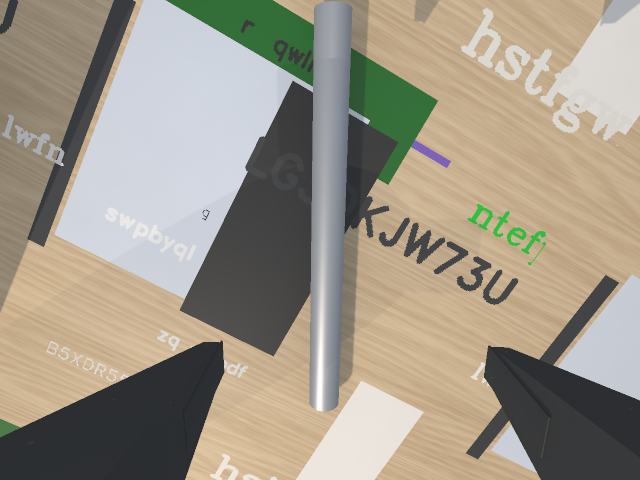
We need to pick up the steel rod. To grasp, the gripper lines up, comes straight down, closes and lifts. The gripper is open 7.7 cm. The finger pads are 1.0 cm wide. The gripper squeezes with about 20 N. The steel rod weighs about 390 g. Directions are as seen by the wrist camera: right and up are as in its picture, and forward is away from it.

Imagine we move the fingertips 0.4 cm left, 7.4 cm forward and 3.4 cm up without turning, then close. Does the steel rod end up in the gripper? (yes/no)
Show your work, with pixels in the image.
Open fingertips: (255, 239) and (410, 242)
Their height above the table: 2.1 cm
Way in: clear.
Between the pads: nothing. They close 0.3 cm short of it.
Answer: no
